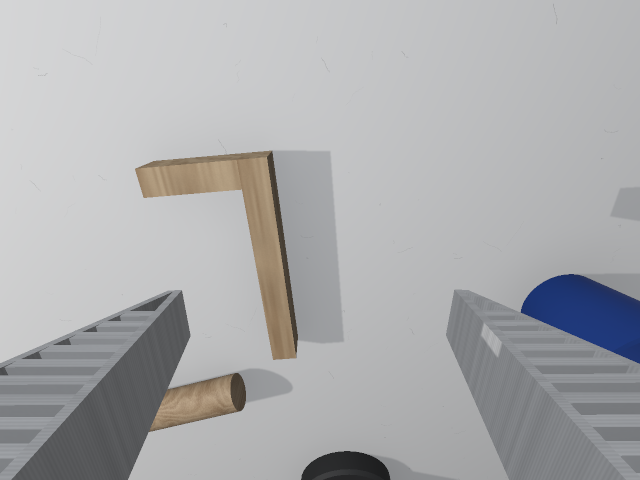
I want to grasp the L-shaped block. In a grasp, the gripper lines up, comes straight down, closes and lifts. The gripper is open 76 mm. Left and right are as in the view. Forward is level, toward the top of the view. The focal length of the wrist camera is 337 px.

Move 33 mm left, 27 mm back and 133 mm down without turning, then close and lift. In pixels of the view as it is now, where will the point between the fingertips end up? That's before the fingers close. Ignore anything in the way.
[269, 230]

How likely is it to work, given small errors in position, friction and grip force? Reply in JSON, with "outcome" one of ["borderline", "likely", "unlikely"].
{"outcome": "likely"}

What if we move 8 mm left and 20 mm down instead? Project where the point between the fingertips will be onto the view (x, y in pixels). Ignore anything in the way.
[296, 278]

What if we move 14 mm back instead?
[318, 352]

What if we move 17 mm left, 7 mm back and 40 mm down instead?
[275, 268]

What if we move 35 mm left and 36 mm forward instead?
[176, 191]
